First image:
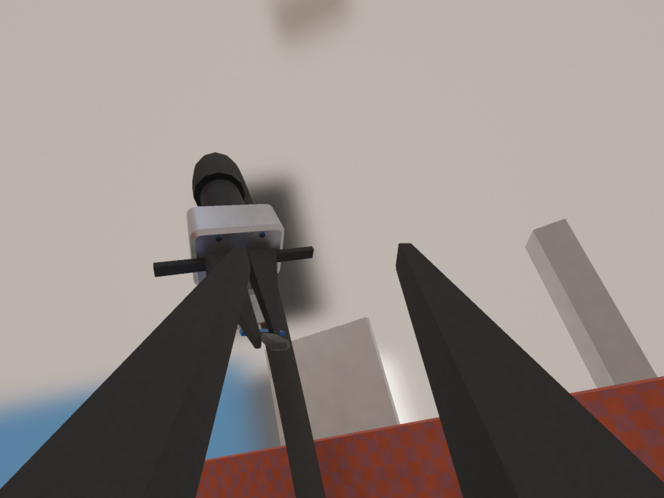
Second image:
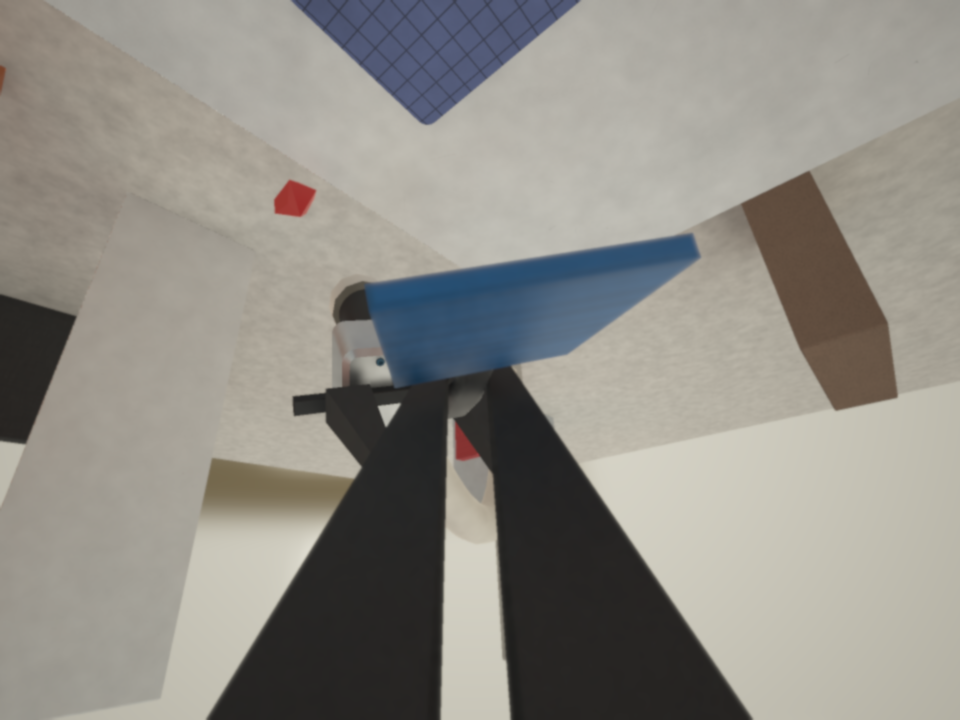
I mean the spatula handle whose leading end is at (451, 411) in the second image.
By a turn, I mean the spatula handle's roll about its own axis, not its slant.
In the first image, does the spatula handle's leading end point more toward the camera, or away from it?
toward

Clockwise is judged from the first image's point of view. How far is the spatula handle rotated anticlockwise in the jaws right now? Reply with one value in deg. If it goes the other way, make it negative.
-11

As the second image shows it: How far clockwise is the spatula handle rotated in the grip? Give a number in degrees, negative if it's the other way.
-11
